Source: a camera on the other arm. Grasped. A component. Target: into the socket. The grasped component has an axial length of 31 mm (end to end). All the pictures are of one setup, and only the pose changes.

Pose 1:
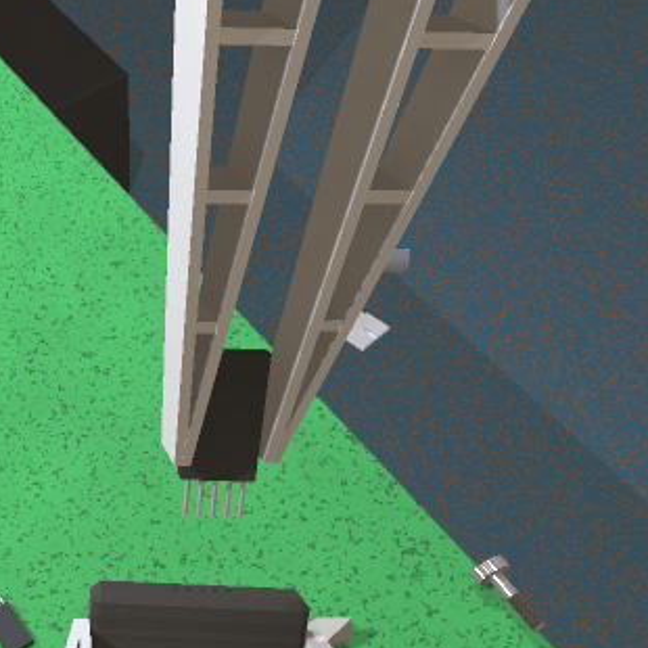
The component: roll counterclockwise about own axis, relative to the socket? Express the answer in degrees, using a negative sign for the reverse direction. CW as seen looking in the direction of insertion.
0

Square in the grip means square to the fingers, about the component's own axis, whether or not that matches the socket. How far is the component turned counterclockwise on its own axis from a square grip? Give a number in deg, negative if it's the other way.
-13

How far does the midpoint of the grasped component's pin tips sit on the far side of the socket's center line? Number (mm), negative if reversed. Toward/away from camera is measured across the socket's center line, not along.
0.1
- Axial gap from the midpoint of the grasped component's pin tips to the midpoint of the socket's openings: 15.1 mm

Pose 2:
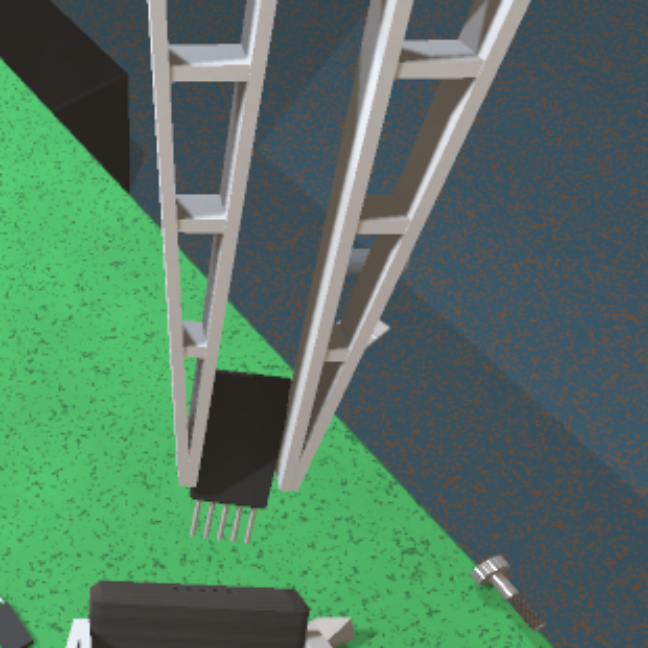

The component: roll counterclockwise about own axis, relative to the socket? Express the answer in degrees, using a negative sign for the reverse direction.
-2

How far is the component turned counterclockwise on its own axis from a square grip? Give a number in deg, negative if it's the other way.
0

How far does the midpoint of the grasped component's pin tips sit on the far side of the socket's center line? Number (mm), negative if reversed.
-1.2
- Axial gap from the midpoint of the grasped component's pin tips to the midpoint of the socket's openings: 11.0 mm

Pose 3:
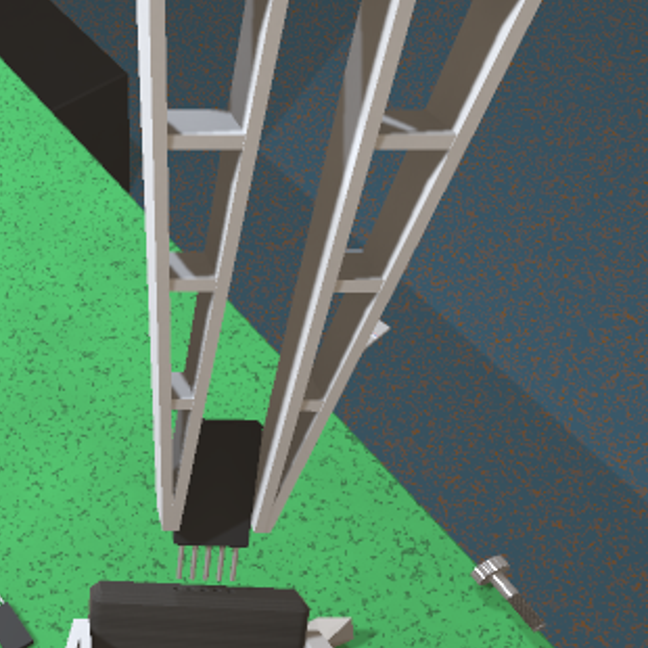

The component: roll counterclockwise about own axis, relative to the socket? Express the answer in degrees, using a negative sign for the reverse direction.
0

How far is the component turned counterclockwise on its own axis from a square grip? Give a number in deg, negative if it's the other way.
-4

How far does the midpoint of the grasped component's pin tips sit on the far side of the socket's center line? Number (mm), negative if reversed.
0.0
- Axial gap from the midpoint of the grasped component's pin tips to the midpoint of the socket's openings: 2.2 mm

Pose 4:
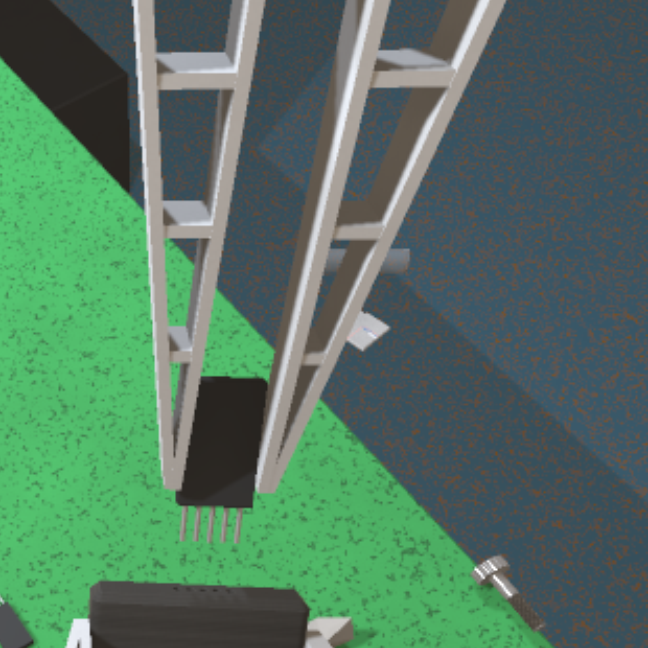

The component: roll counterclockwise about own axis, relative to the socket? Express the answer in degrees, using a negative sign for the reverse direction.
0

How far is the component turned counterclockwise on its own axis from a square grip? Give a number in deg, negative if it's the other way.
0

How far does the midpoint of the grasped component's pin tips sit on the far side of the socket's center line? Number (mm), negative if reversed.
0.0
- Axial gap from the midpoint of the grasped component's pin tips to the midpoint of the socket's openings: 10.0 mm

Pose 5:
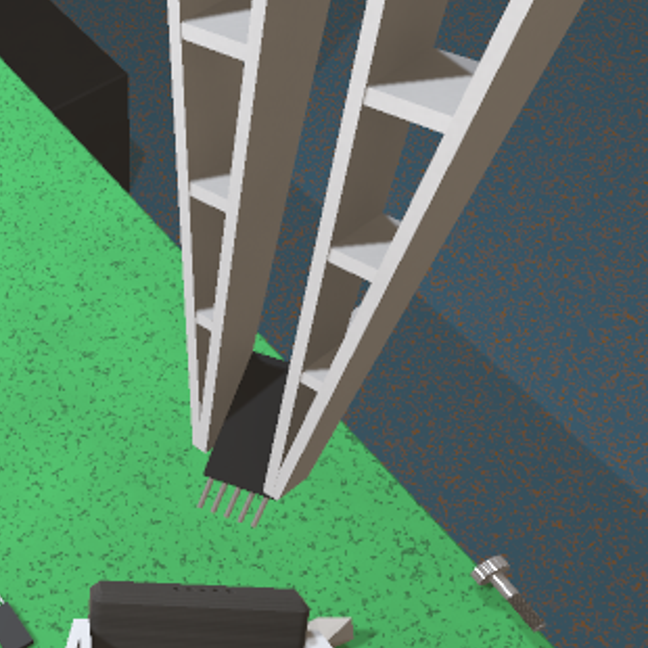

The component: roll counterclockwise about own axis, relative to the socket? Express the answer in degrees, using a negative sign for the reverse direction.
-15

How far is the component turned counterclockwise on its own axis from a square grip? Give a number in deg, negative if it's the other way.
29

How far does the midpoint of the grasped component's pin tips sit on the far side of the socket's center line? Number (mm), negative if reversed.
-3.6
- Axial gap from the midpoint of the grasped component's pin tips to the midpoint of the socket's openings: 16.5 mm

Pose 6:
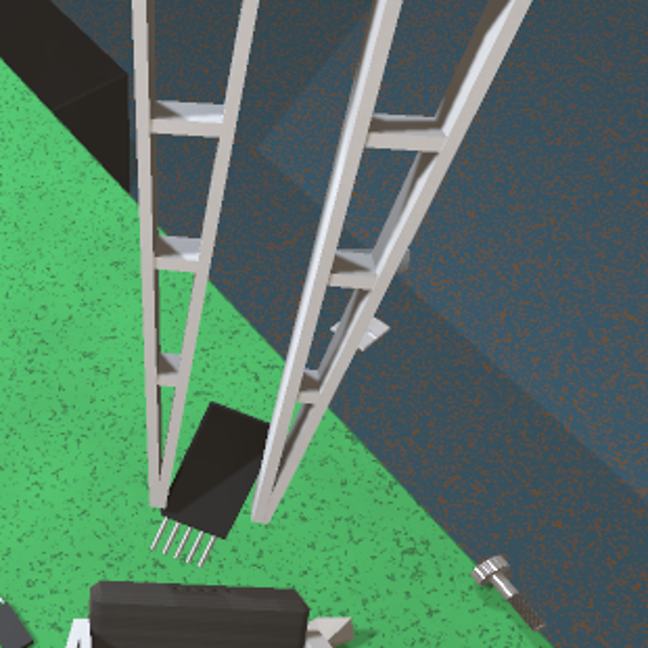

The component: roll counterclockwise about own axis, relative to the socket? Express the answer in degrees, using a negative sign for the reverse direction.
-1

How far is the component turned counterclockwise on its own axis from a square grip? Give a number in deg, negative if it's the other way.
8

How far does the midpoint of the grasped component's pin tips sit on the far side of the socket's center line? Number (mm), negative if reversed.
7.2
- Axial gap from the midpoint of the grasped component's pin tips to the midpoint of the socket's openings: 3.4 mm

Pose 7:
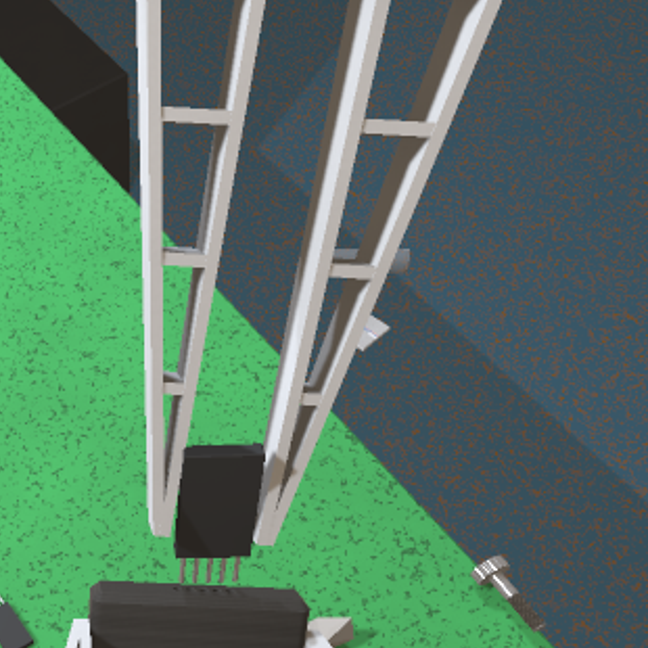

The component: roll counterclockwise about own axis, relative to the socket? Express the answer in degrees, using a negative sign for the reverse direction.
1

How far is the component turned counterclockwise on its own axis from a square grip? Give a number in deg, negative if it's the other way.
1

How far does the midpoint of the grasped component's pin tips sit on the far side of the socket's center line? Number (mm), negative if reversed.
1.3
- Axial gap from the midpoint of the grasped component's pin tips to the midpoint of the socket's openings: 1.3 mm

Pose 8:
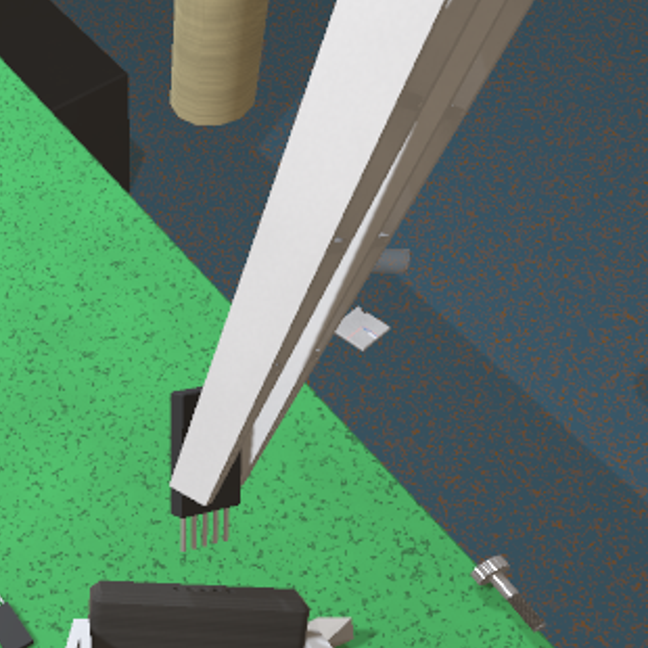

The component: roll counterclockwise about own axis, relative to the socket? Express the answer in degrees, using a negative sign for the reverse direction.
29

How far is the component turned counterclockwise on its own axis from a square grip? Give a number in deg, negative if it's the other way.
-29

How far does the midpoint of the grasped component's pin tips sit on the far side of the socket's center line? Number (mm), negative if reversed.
3.7
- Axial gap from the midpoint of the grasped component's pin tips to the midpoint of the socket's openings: 7.8 mm
